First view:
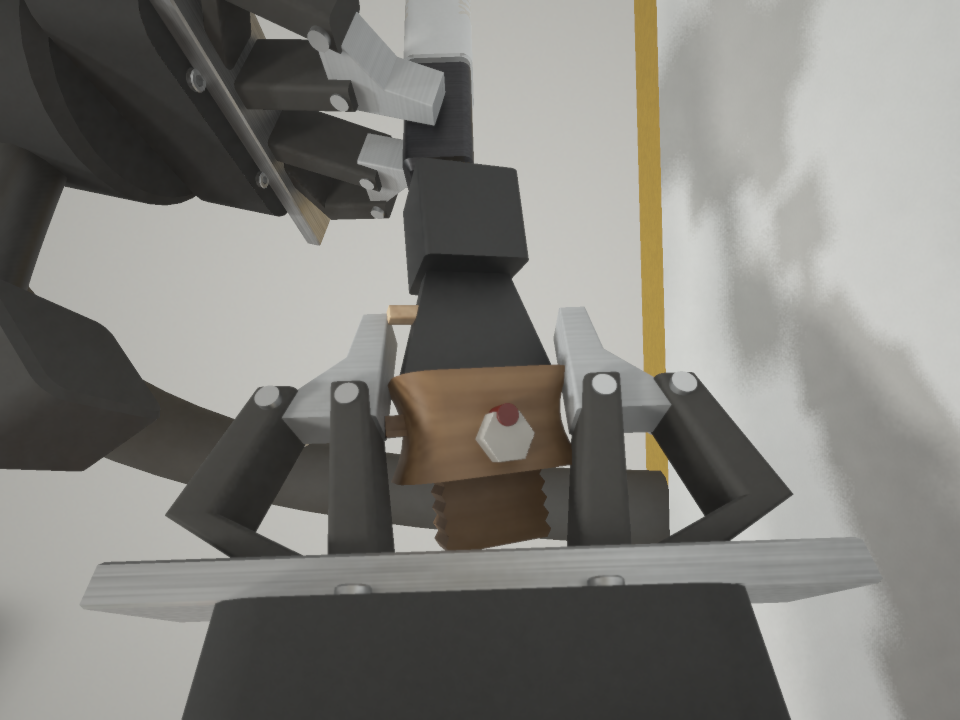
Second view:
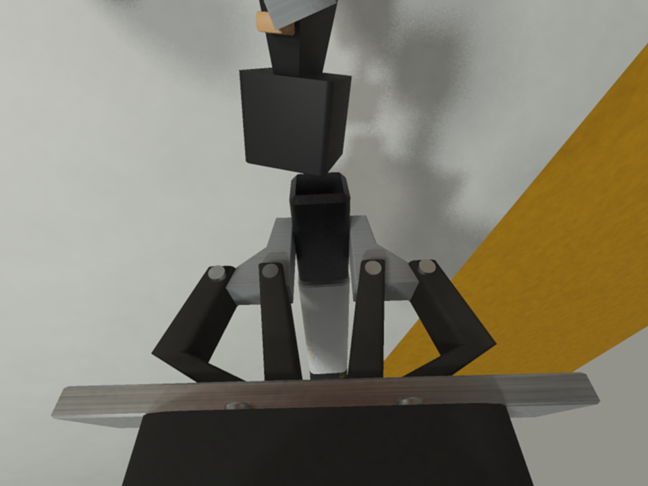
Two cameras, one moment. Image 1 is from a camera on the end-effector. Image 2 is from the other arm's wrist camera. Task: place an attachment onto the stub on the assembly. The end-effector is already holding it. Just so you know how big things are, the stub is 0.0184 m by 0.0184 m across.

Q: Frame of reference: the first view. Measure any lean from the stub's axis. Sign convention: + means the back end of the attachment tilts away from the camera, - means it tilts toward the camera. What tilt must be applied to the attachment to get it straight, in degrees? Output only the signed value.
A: -6.5

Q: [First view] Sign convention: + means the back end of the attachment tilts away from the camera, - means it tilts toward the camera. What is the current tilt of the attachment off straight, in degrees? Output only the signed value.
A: +6.5

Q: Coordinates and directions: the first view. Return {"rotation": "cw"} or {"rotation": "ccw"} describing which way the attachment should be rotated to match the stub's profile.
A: {"rotation": "ccw"}

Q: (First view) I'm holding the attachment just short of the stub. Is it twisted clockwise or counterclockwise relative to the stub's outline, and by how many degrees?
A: Clockwise, 18.3 degrees.

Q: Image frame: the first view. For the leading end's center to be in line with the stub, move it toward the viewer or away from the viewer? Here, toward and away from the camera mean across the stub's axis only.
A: Away

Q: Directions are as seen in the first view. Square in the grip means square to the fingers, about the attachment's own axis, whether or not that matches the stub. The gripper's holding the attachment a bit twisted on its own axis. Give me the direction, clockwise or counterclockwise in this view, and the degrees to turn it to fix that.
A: Counterclockwise, 18.6°

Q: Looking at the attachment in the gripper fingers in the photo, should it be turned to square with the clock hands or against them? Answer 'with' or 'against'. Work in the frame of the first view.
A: against

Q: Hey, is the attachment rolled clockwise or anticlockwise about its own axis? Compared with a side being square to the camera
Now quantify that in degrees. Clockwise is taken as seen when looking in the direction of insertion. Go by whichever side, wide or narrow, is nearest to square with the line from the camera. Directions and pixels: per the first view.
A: Clockwise, 18.3°

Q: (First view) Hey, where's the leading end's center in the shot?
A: (456, 193)

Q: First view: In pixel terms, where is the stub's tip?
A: (440, 188)

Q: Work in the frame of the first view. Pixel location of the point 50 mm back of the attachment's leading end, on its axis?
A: (477, 390)

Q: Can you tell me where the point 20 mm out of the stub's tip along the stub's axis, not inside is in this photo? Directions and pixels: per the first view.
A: (441, 253)

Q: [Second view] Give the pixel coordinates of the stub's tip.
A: (318, 182)

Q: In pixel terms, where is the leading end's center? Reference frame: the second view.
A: (297, 157)

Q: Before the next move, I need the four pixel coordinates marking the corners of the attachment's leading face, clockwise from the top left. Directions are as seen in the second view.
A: (243, 162), (277, 142), (343, 153), (324, 177)

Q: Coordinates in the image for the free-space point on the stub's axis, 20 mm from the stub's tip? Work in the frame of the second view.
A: (315, 115)

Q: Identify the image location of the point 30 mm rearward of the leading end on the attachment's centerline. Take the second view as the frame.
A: (301, 39)

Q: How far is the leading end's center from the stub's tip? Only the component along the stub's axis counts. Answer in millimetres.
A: 7 mm

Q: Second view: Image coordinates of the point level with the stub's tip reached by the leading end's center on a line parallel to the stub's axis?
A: (299, 177)

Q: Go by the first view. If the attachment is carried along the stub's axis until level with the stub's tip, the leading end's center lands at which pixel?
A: (456, 171)

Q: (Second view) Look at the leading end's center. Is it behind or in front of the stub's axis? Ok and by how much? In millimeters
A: Behind, 5 mm
